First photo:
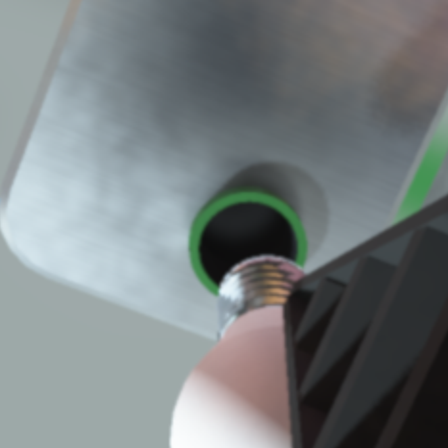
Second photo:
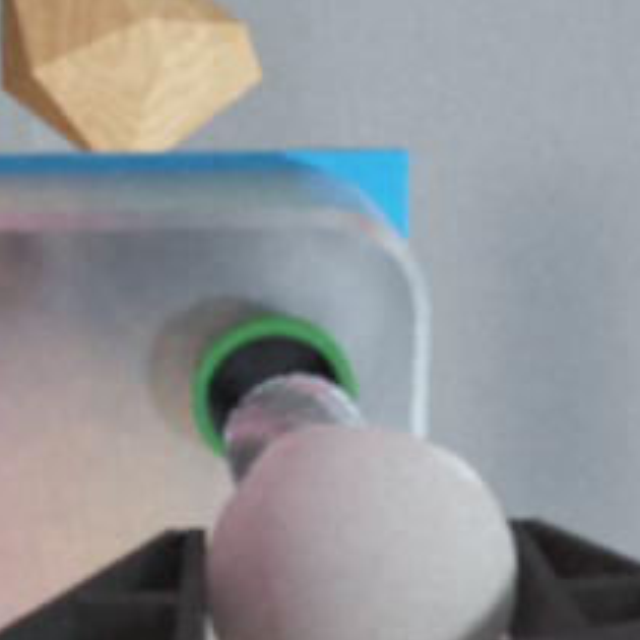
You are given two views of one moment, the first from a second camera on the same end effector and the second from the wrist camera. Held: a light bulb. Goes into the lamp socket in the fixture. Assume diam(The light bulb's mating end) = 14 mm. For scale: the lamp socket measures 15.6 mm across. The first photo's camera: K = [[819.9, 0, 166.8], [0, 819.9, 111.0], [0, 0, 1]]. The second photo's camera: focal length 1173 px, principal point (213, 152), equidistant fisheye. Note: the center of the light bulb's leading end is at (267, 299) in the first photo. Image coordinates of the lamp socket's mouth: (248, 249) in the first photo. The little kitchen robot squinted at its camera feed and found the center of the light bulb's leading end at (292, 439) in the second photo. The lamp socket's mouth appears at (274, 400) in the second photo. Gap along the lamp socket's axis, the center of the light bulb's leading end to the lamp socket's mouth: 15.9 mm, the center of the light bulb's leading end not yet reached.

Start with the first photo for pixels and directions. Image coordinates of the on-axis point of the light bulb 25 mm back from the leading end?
(282, 415)
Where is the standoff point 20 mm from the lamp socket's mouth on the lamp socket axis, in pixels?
(262, 302)
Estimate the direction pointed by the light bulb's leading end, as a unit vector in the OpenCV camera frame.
[0.05, -0.28, 0.96]
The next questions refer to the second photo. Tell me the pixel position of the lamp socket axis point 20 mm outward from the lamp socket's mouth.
(286, 470)
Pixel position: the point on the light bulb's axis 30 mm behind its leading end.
(362, 585)
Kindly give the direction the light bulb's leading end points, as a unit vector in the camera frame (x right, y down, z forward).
[-0.11, -0.14, 0.98]
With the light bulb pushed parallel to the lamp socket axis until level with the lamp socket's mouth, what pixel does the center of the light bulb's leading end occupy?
(281, 386)
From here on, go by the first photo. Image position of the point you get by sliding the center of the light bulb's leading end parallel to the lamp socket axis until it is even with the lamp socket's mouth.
(255, 257)
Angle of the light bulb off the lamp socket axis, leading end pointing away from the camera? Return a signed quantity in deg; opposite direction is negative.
-5
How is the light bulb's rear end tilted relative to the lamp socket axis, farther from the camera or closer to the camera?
Farther
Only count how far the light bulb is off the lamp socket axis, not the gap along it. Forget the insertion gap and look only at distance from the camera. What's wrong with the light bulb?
Too far from the camera.
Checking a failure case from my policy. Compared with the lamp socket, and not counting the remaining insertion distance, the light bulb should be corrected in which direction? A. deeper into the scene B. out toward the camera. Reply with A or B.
B
